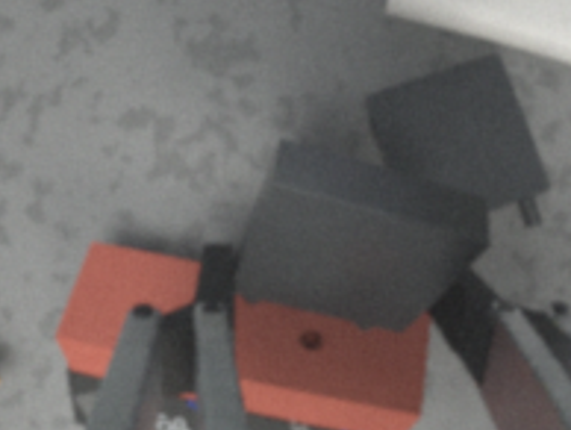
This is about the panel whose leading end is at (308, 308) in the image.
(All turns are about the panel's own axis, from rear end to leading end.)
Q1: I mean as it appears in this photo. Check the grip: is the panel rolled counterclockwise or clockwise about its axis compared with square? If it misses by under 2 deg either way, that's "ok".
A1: clockwise
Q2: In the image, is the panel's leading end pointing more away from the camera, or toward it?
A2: away
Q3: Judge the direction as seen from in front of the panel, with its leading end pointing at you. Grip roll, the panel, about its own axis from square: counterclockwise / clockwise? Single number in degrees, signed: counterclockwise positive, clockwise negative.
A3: +10
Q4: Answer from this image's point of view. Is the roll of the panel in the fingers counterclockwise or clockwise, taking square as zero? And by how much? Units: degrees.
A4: clockwise, 10 deg
